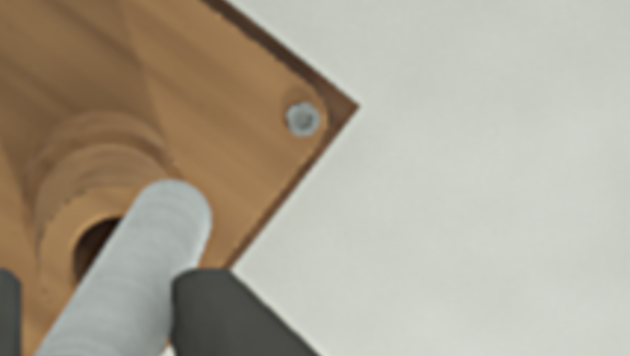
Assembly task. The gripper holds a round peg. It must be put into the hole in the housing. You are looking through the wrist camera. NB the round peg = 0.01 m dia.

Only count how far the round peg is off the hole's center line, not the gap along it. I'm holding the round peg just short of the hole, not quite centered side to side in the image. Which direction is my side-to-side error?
Rightward.
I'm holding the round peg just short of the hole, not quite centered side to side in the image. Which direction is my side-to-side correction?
Leftward.
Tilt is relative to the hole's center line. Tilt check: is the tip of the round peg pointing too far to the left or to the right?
right
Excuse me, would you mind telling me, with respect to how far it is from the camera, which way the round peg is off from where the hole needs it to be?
Too near the camera
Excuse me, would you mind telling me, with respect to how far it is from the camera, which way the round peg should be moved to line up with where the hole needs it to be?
Farther from the camera
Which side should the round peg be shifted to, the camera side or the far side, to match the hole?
The far side, 7.1 mm.
